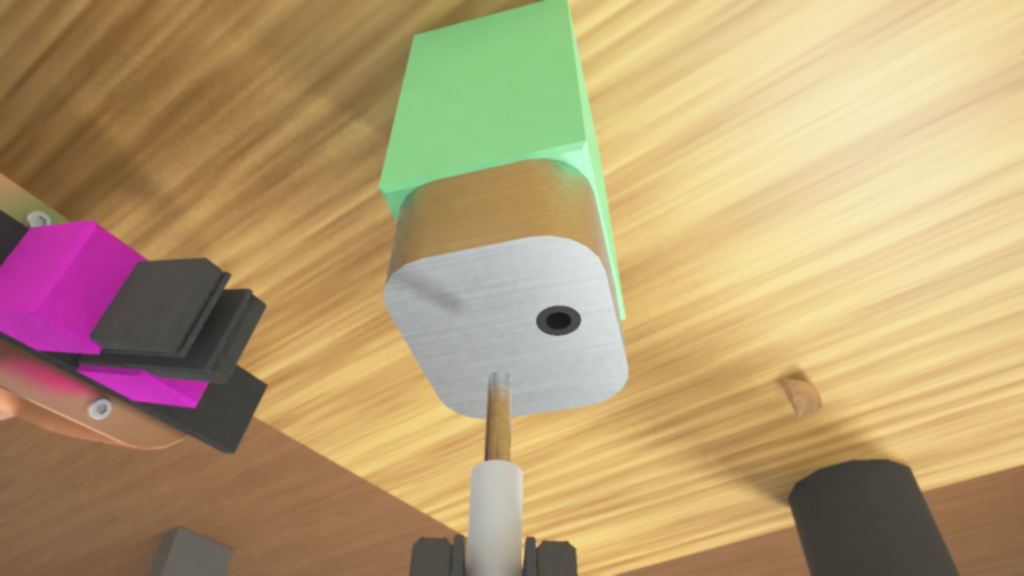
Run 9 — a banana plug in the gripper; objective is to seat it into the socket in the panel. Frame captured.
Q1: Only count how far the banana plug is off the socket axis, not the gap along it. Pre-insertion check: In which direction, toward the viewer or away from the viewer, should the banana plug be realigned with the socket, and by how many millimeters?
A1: Toward the viewer, 2.0 mm
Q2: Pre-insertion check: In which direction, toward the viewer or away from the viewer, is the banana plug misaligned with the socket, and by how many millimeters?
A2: Away from the viewer, 2.0 mm
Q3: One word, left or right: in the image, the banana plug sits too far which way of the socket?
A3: left
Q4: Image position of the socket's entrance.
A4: (558, 320)
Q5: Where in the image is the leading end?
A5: (499, 375)
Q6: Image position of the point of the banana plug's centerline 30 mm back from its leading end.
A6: (494, 553)
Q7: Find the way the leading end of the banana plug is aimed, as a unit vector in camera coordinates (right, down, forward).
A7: [0.01, -0.71, 0.70]
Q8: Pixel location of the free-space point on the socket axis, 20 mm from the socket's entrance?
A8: (564, 417)
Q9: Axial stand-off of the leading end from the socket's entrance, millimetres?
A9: 10.2 mm
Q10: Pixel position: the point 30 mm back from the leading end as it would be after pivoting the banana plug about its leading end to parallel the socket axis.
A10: (496, 553)
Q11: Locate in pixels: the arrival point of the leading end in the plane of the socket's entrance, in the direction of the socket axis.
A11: (500, 329)
